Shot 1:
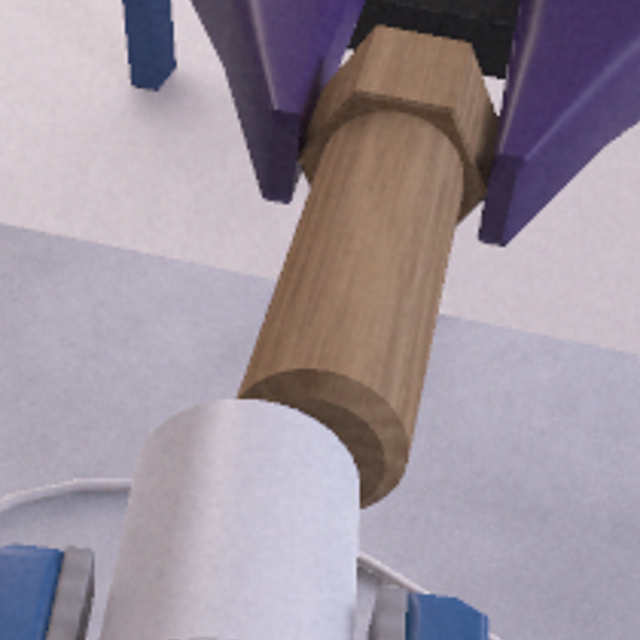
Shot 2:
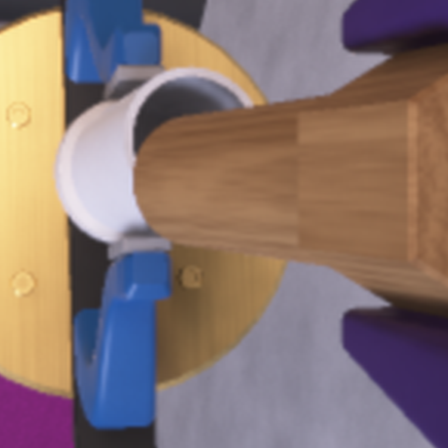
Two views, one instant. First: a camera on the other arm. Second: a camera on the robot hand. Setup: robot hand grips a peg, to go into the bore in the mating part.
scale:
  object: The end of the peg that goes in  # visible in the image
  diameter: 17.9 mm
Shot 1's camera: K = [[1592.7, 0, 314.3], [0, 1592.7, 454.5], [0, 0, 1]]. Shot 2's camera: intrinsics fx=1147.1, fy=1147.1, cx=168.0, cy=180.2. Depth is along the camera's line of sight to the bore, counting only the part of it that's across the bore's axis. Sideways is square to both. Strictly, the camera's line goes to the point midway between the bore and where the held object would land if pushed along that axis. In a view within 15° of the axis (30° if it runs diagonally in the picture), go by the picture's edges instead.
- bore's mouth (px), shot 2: (195, 141)
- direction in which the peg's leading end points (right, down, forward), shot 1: [-0.17, 0.62, -0.77]
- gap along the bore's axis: 3.0 mm
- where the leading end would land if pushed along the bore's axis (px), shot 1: (312, 477)
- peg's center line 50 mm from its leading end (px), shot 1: (385, 198)
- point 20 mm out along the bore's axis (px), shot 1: (262, 362)
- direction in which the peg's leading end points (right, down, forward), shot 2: [-0.33, 0.00, 0.94]
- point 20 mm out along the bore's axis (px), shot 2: (250, 116)
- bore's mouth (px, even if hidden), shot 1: (247, 487)
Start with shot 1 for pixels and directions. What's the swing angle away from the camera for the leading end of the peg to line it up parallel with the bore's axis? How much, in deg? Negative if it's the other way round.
0.6
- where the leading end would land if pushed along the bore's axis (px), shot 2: (181, 183)
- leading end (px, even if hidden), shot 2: (189, 180)
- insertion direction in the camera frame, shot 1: [-0.05, 0.64, -0.76]
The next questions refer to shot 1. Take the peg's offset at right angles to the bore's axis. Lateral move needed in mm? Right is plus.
-6.1 mm
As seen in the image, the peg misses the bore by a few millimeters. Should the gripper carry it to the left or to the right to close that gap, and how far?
To the left, 6.1 mm
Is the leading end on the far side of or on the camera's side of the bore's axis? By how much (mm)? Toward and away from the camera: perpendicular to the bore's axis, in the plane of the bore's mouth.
camera's side, 2.2 mm
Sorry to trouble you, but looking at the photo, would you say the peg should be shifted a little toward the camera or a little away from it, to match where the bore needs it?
away
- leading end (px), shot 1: (314, 456)
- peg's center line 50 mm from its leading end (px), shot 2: (368, 180)
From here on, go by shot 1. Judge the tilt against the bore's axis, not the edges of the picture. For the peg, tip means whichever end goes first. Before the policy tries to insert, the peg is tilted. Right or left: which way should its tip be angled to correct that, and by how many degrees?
Right, 7.0 degrees
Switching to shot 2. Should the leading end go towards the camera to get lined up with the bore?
no
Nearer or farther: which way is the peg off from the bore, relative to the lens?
Nearer
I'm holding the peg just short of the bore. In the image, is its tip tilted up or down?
Up
